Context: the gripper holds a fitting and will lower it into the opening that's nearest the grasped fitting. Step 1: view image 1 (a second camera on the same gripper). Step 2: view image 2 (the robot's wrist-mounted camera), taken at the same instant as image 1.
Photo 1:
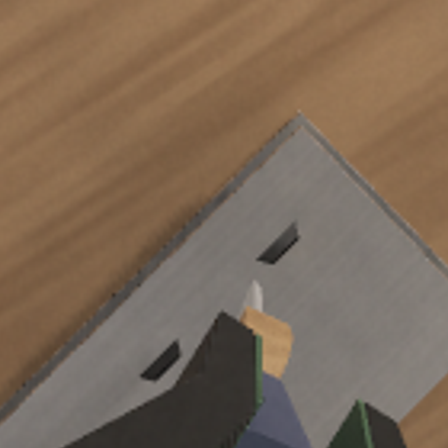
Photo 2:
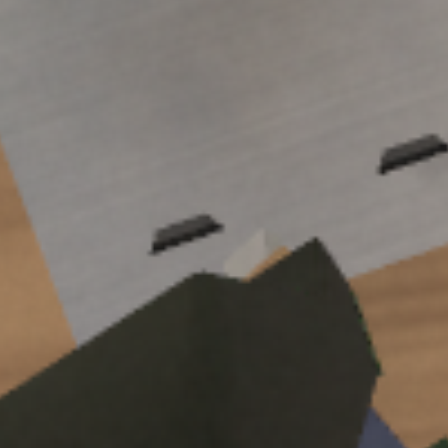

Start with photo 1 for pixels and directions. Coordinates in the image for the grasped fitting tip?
[249, 302]
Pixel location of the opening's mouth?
[281, 246]
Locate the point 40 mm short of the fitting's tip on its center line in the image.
[248, 432]
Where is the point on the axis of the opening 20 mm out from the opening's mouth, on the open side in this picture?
[280, 285]
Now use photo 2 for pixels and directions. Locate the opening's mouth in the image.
[184, 232]
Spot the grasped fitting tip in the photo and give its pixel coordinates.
[247, 251]
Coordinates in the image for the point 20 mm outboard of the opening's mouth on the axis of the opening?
[186, 303]
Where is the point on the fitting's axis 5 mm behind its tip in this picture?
[250, 266]
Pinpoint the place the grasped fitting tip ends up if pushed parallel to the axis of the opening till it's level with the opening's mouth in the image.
[242, 210]
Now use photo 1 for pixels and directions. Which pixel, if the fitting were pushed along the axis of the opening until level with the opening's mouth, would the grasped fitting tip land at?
[251, 277]
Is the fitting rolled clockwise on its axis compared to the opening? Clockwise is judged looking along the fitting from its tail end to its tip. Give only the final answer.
No
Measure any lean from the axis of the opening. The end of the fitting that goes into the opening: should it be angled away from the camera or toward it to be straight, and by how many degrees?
Away from the camera, 3°
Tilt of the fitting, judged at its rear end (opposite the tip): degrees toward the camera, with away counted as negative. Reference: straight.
-3°
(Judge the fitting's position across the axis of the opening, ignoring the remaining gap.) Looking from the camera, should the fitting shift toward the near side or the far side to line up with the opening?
Near side
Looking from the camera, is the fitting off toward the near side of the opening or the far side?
Far side
